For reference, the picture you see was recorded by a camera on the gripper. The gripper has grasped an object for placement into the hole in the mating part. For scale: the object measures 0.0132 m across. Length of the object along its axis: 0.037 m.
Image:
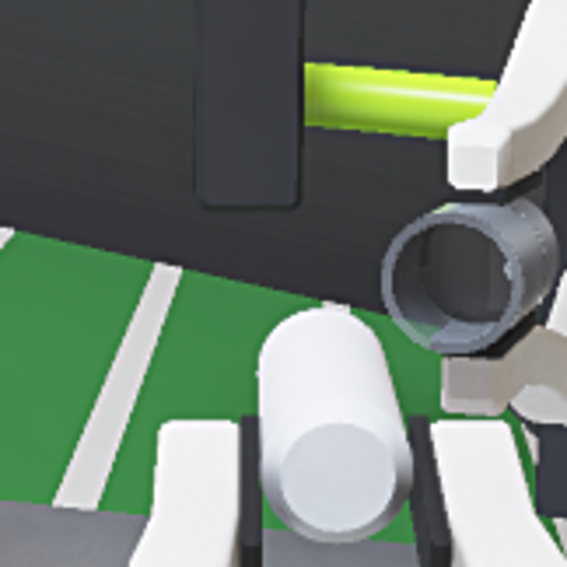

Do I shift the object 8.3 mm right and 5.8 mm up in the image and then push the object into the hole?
Not yet. Swing the object's back end 18° left and 3° up in the image, pivoting on its tip. Then make that move, and slide it straight in.
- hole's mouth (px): (451, 283)
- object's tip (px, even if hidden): (321, 367)
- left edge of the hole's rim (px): (391, 280)
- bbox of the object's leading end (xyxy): [274, 322, 368, 412]
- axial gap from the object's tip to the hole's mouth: 23.2 mm
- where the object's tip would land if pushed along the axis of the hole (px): (378, 329)
